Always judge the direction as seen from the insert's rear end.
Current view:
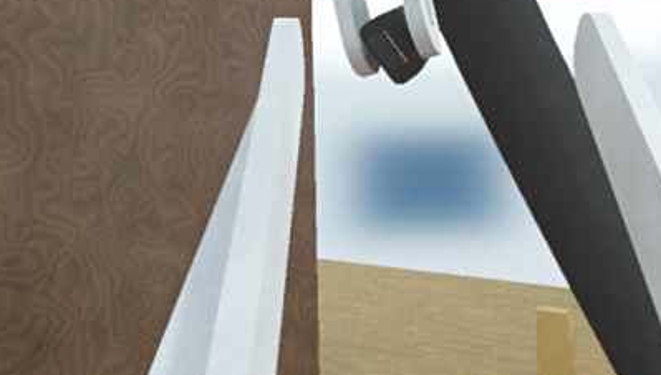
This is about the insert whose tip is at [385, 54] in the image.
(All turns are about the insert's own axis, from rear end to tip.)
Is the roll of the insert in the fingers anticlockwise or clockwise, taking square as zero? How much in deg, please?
Clockwise, 20 deg
